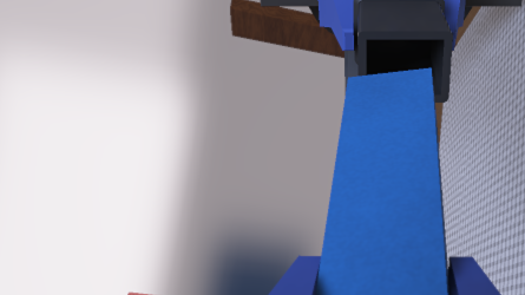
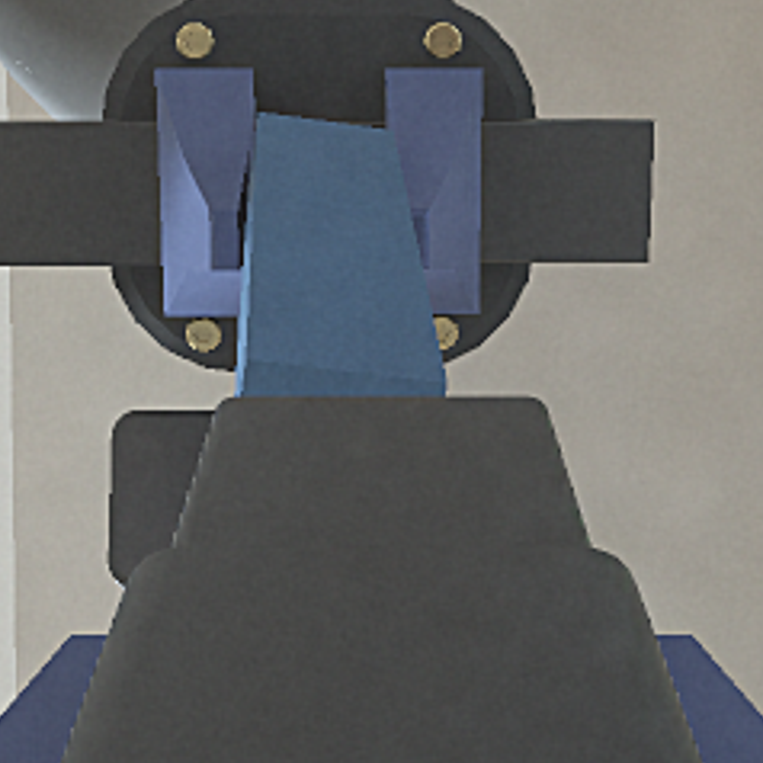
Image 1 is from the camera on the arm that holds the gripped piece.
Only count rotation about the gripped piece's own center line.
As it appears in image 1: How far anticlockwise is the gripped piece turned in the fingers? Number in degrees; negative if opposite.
8
